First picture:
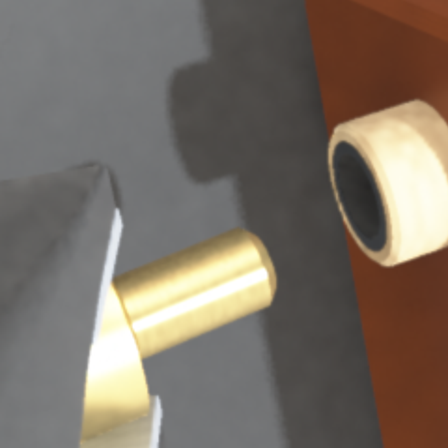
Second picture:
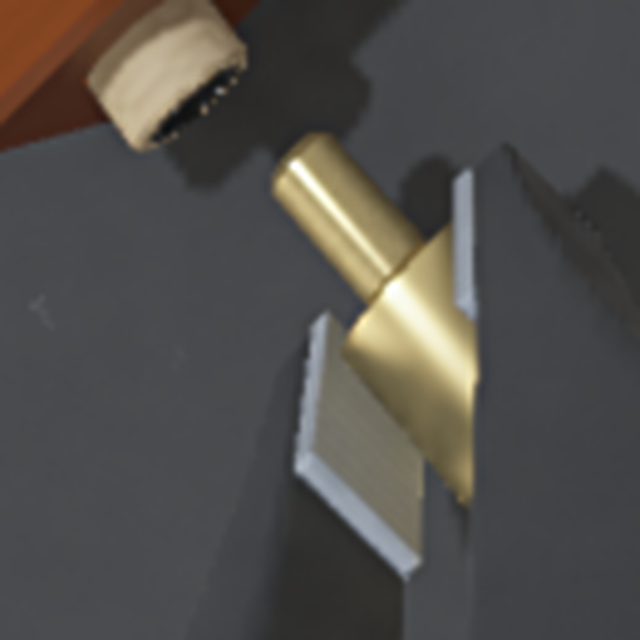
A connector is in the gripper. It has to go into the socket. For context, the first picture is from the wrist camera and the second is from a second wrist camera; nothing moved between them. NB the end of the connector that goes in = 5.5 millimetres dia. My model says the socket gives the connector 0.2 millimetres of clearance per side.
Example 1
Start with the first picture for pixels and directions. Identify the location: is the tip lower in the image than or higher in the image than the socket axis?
Lower
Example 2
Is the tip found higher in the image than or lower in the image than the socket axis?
Lower
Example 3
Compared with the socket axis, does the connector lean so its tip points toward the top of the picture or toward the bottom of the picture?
Up
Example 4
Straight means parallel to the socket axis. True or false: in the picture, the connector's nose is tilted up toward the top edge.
True
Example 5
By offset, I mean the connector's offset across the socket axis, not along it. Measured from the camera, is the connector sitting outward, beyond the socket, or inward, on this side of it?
Outward
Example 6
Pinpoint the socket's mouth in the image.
(359, 196)
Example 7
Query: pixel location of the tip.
(263, 261)
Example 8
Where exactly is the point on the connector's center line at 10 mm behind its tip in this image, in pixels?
(126, 318)
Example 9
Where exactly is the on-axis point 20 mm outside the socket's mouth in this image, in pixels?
(77, 289)
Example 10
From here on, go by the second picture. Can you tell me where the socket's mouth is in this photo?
(194, 103)
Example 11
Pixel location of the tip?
(294, 154)
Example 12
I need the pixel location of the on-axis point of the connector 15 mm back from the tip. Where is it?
(447, 330)
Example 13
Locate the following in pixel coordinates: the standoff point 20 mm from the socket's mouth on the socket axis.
(378, 352)
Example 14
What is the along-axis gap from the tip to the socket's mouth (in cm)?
0.7 cm
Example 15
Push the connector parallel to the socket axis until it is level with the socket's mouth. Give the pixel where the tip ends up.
(232, 71)
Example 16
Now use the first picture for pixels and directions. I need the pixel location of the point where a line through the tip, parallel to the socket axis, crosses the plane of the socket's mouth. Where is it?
(357, 230)
